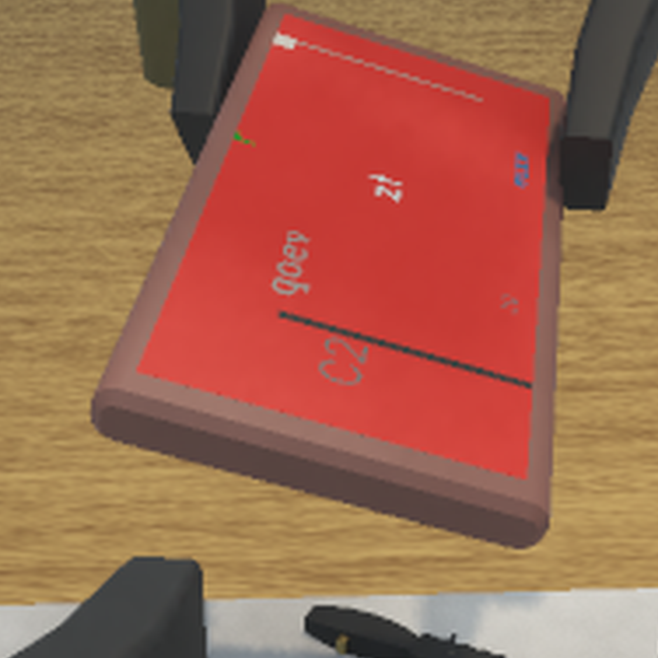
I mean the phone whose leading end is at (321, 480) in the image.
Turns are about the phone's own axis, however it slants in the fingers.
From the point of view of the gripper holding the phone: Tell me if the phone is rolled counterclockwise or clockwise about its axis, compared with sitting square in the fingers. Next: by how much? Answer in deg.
16.5° counterclockwise

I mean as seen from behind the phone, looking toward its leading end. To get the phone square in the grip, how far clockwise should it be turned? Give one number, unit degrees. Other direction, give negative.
16.5

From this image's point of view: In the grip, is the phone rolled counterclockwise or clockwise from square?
Clockwise
